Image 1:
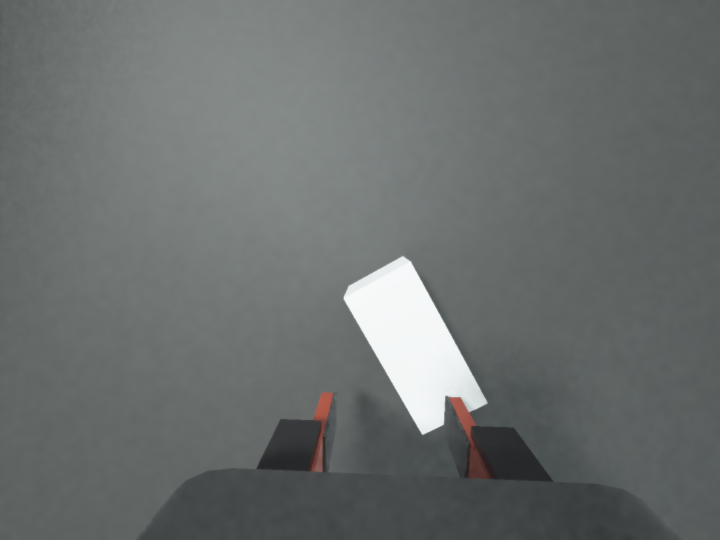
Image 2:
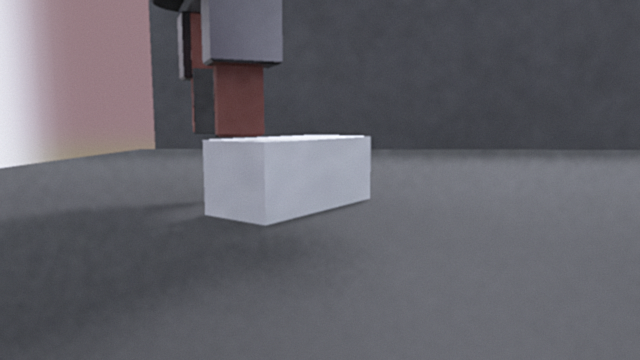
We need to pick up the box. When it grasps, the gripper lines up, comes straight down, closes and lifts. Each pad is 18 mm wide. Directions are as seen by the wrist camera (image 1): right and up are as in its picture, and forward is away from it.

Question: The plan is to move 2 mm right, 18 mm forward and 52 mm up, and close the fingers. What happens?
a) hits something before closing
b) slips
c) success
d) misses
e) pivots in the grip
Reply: c
